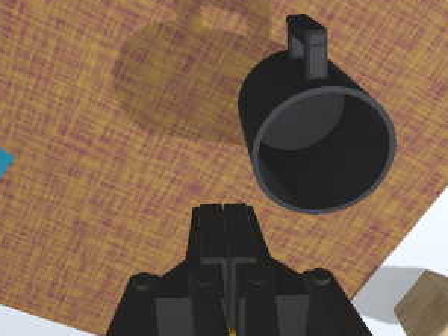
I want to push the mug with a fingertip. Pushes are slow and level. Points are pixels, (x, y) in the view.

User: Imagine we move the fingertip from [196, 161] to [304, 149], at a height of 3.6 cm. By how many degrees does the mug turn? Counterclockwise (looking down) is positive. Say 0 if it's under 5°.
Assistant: 49
